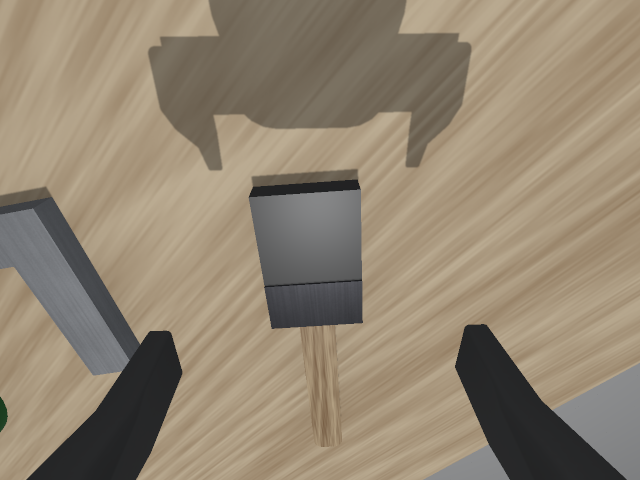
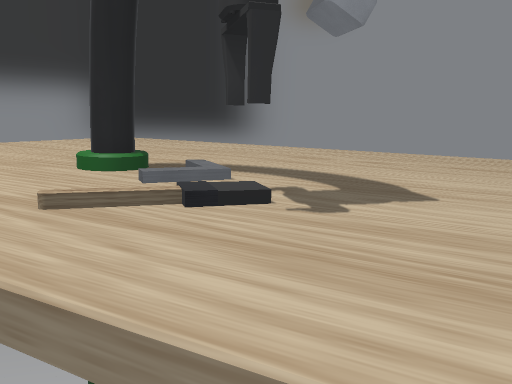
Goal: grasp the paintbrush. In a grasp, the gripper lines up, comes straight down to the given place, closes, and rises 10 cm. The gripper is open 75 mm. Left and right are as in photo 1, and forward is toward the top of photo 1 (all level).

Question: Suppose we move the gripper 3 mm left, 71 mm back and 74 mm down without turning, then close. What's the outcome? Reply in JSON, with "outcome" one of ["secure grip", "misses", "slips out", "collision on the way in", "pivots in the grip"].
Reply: {"outcome": "secure grip"}

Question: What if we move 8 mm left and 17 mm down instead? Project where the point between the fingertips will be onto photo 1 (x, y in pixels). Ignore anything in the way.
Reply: (291, 308)

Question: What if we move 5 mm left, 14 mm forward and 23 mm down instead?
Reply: (302, 257)

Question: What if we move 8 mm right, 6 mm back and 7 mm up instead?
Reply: (351, 386)

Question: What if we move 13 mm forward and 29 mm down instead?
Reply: (317, 251)

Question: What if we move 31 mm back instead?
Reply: (319, 422)

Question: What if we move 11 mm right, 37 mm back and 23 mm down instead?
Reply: (346, 374)

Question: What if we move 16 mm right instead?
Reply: (379, 349)

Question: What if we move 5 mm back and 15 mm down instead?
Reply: (318, 325)
